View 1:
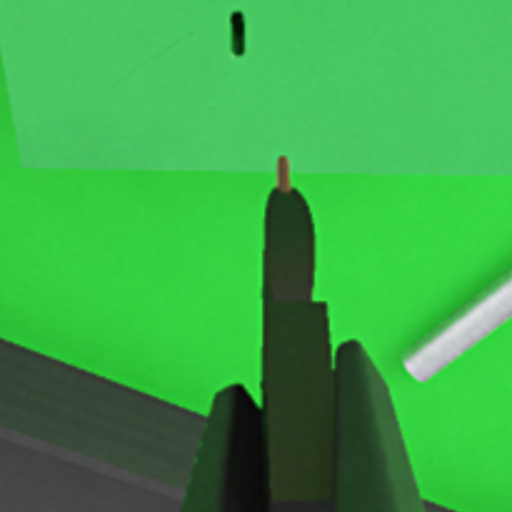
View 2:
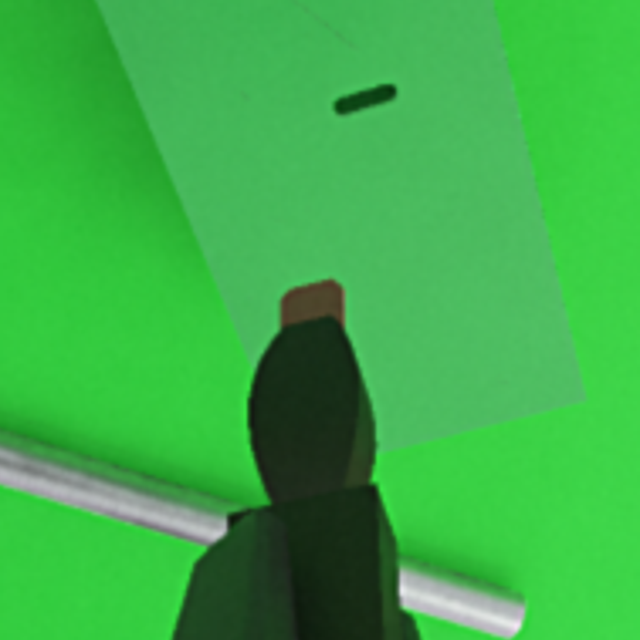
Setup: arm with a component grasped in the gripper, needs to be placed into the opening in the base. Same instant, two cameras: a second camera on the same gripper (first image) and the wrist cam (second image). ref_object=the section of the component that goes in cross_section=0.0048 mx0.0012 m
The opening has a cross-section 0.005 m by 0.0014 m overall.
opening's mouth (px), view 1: [237, 34]
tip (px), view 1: [281, 171]
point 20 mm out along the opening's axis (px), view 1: [229, 137]
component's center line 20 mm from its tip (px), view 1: [290, 307]
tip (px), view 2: [311, 288]
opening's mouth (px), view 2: [364, 100]
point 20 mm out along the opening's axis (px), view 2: [375, 237]
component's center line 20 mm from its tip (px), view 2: [312, 476]
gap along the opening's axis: 16 mm
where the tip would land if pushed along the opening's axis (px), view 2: [309, 176]
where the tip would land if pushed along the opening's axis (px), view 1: [282, 88]

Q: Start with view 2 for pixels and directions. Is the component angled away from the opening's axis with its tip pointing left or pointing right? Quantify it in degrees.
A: right, 0.6°

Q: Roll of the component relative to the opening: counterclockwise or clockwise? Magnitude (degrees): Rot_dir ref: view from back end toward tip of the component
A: clockwise, 1.6°

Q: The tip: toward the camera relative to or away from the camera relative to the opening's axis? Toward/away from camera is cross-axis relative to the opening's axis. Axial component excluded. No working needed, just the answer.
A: away

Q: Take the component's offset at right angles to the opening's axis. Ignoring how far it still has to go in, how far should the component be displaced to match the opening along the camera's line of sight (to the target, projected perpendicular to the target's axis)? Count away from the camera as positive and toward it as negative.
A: -6 mm

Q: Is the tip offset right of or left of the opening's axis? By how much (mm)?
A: left, 5 mm

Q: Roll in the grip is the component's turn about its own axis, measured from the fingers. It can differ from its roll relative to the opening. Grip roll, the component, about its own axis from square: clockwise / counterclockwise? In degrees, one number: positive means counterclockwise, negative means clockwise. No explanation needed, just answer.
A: -29.7

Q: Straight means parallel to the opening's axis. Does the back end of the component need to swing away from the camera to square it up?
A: No

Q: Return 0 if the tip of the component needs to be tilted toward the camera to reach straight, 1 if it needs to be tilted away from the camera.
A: 1
